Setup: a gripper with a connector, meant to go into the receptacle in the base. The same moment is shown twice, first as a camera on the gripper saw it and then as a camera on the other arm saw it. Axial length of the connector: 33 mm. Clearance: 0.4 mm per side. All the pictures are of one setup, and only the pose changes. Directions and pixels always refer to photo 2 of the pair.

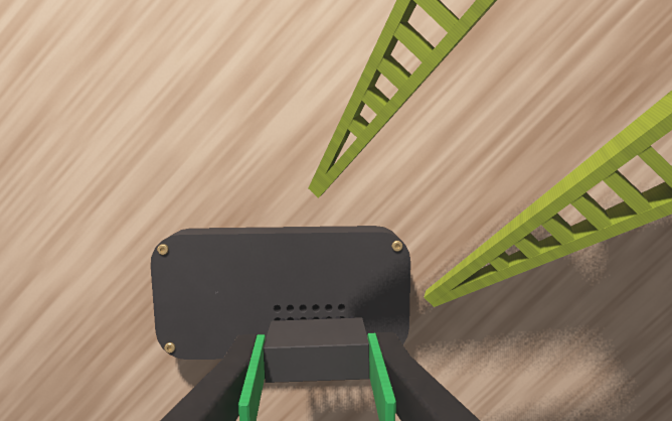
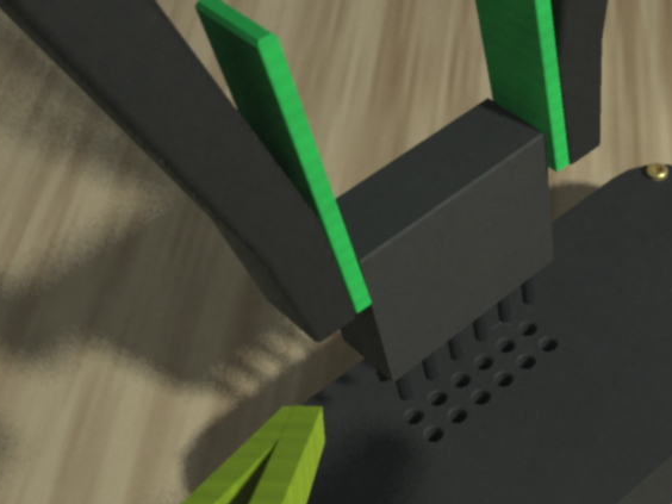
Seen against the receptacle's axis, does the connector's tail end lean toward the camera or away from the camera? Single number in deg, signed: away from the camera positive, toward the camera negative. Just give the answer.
-1
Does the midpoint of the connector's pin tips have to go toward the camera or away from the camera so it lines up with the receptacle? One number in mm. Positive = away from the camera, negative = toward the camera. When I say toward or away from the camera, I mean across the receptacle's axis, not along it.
2
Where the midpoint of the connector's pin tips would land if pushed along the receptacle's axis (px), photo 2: (470, 392)
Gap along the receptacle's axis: 14 mm

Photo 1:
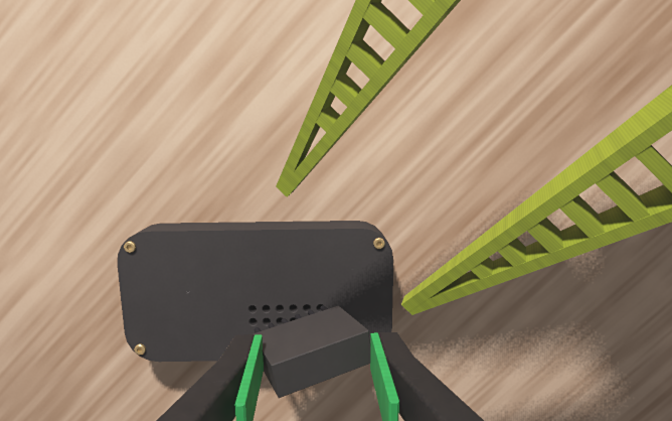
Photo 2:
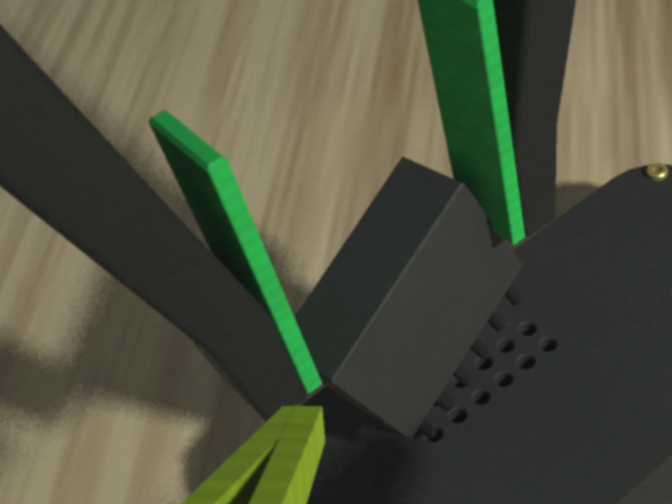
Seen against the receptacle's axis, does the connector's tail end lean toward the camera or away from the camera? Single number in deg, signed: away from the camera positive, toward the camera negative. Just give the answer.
-12
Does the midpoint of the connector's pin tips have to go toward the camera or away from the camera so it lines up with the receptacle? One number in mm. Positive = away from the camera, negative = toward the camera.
0
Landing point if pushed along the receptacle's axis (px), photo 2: (467, 383)
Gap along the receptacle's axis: 6 mm

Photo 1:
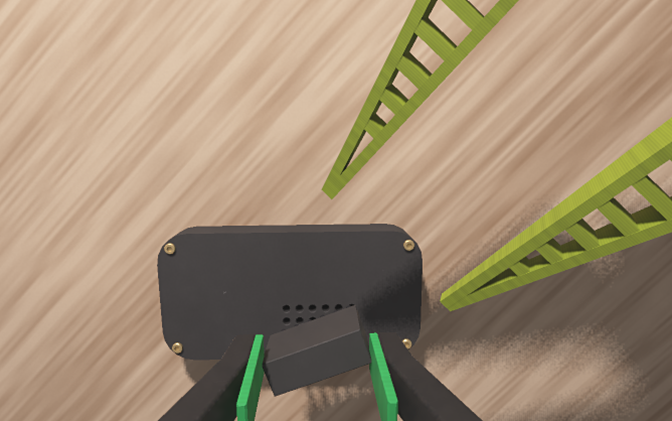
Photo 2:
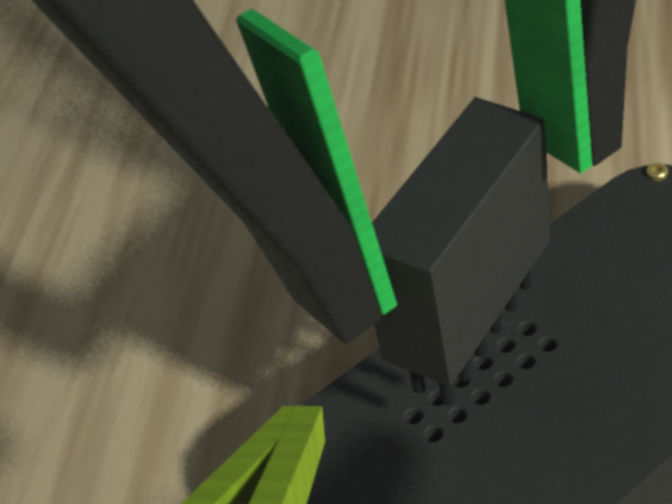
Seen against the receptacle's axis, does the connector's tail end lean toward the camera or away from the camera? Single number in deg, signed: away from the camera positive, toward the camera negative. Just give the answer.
-1
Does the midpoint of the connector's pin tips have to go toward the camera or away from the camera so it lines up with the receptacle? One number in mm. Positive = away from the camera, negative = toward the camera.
0
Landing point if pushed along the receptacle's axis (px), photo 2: (483, 378)
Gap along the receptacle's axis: 11 mm

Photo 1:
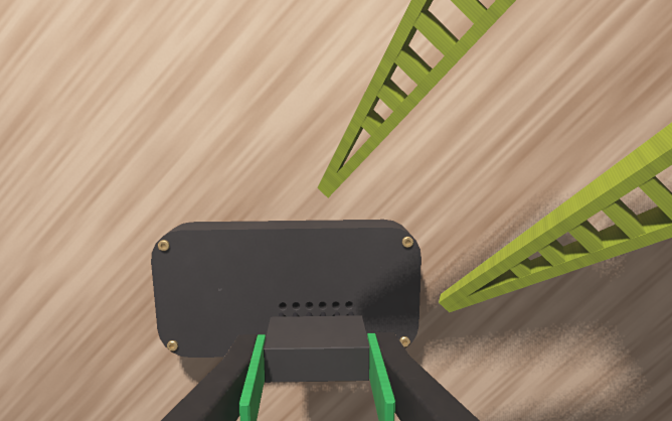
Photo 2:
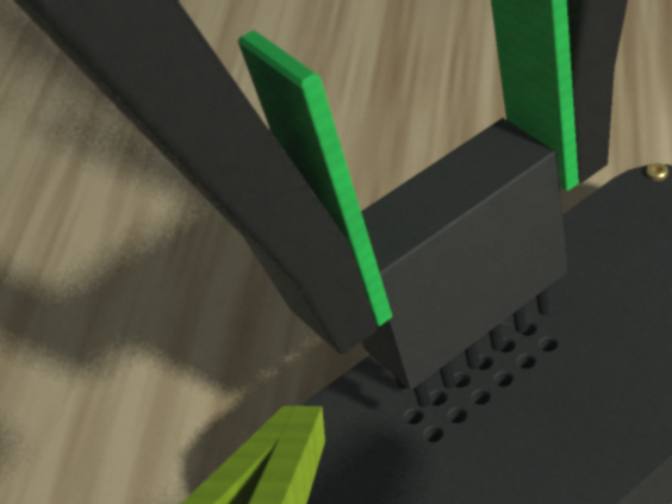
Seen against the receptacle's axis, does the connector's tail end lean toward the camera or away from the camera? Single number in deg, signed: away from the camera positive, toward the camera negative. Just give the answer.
0
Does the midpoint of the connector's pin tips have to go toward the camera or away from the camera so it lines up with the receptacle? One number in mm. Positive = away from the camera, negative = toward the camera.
0
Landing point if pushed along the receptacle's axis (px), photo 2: (482, 379)
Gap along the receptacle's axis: 9 mm

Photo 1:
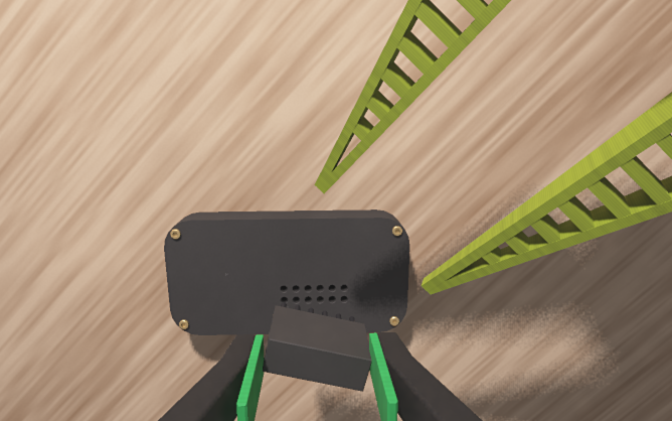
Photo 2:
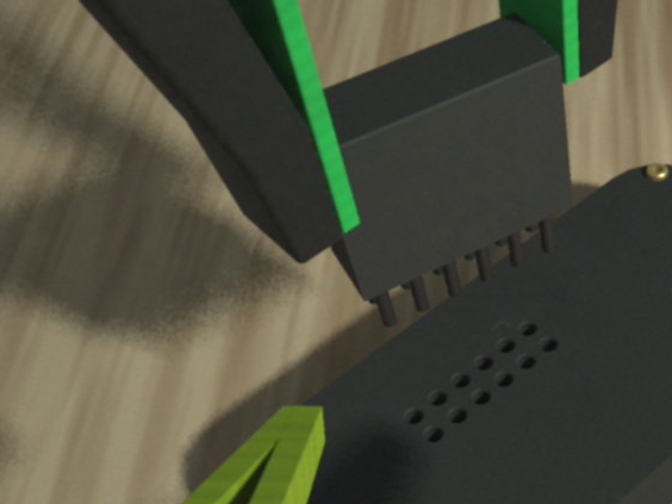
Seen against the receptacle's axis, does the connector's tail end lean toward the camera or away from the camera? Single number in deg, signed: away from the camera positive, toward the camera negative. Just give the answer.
1
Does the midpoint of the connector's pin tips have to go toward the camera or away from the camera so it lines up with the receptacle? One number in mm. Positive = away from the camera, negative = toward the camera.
2
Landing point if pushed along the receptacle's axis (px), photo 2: (486, 388)
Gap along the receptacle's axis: 27 mm
